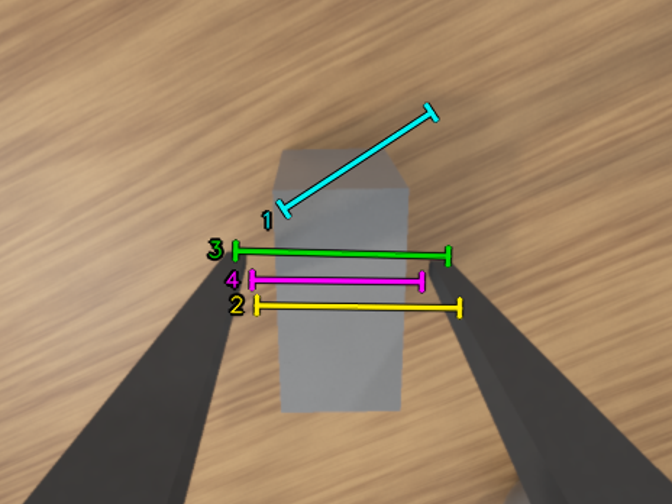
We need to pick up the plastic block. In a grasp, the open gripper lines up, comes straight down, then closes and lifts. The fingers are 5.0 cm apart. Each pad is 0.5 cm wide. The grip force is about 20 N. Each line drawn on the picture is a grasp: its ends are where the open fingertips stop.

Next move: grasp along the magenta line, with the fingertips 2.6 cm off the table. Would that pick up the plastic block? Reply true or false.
true
